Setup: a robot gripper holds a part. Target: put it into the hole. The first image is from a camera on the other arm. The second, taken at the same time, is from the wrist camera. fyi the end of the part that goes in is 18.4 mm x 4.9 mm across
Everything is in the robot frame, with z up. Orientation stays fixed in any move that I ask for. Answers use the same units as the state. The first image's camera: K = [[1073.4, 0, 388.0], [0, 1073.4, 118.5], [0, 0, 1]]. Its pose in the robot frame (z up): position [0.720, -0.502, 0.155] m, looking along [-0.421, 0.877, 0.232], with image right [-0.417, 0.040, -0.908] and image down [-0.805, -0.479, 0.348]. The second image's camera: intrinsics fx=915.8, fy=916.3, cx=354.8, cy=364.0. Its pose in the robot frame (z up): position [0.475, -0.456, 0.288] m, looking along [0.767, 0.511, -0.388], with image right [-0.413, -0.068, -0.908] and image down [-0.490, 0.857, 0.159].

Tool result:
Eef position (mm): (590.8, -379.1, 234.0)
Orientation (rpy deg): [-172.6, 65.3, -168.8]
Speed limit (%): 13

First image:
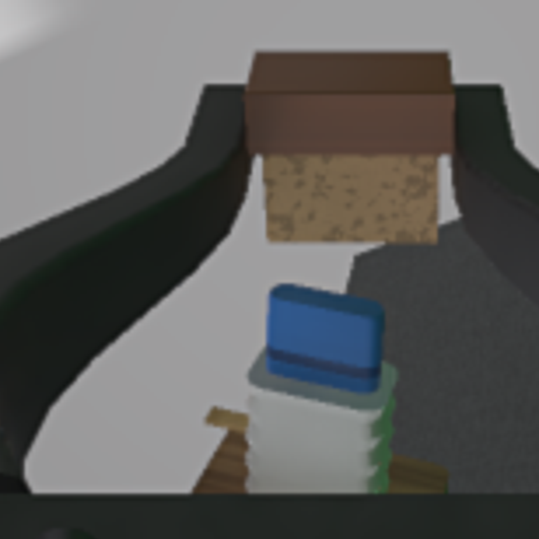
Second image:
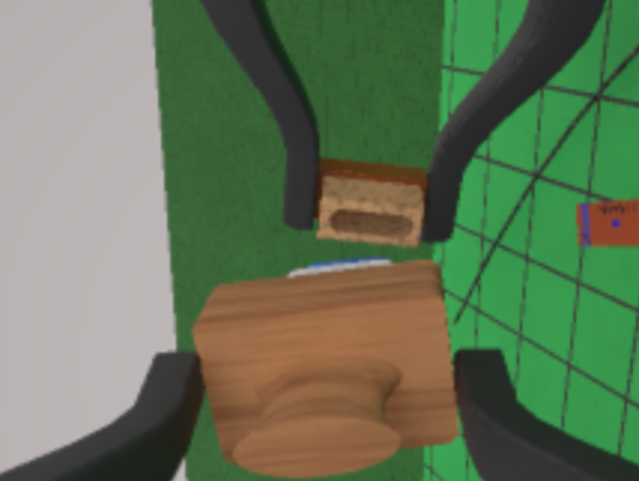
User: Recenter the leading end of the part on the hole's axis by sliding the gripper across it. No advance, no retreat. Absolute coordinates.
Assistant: (588.9, -383.3, 229.8)
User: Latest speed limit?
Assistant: 13%
